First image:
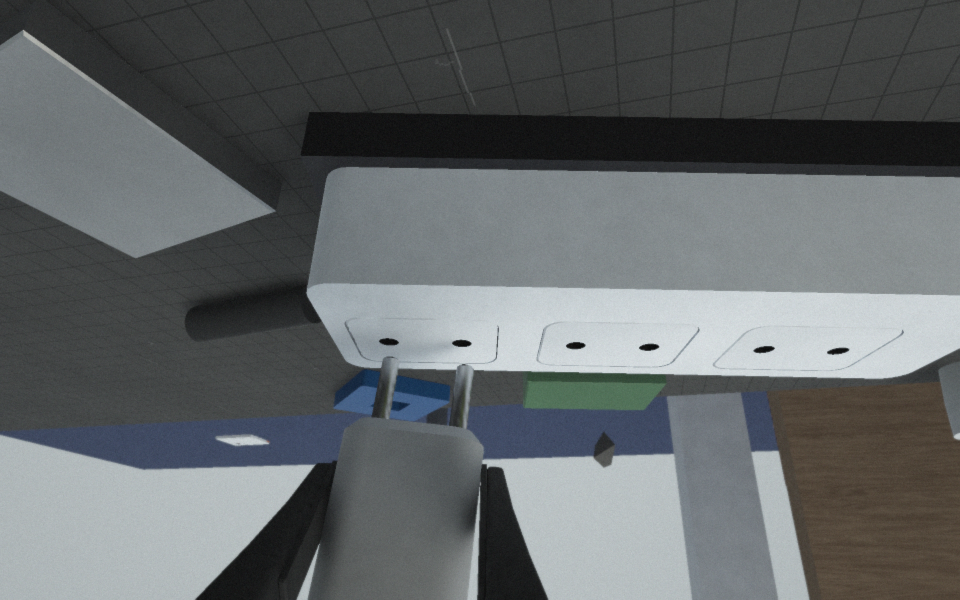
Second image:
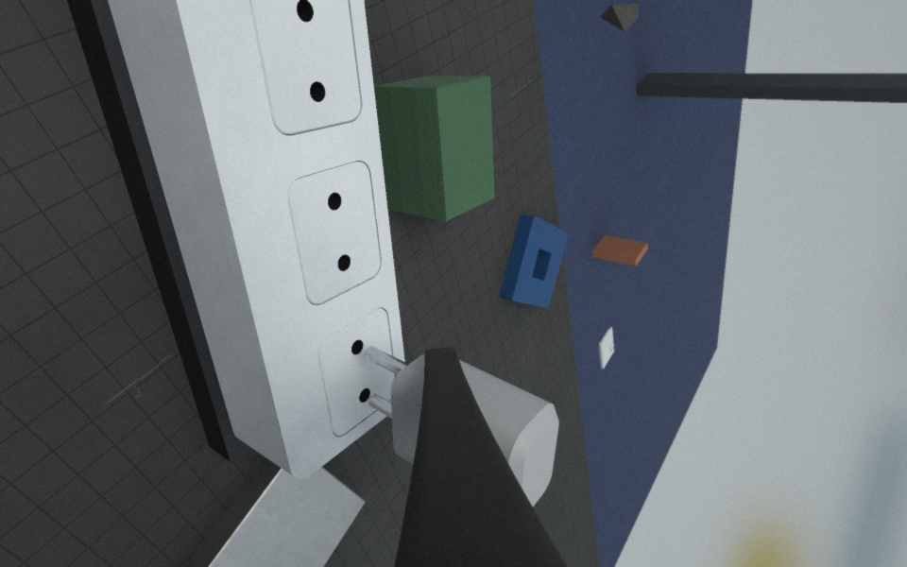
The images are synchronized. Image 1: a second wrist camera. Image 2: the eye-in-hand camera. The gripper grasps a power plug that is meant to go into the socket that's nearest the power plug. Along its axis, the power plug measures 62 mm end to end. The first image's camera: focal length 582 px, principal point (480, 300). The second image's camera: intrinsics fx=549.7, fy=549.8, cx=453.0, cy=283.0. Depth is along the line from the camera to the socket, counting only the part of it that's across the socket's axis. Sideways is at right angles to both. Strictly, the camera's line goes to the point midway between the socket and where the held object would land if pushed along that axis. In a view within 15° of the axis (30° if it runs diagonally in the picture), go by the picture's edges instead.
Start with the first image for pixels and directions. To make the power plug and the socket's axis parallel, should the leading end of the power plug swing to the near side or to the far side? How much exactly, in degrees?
Far side, 1 degree
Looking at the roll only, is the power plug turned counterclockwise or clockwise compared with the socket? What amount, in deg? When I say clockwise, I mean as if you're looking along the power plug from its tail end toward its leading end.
0 degrees
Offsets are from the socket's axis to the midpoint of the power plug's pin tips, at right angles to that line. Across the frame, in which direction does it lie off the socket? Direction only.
right
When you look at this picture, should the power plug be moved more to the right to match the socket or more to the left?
left
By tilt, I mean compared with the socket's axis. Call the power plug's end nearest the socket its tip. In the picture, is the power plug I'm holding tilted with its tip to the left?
No
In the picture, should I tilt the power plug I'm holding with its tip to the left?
Yes
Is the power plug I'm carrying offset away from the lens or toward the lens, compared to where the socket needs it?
It's offset toward the lens.
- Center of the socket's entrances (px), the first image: (425, 342)
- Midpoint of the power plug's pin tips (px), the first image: (428, 362)
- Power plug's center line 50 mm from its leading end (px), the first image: (393, 579)
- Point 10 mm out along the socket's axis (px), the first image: (422, 379)
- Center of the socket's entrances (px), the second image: (361, 371)
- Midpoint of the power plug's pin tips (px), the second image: (370, 376)
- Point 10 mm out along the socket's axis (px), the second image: (382, 381)
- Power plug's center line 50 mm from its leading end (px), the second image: (501, 448)
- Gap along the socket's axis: 5.9 mm
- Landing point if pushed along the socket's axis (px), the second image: (357, 370)
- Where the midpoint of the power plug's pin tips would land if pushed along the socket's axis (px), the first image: (429, 341)
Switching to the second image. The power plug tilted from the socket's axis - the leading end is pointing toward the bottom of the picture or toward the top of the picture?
Up
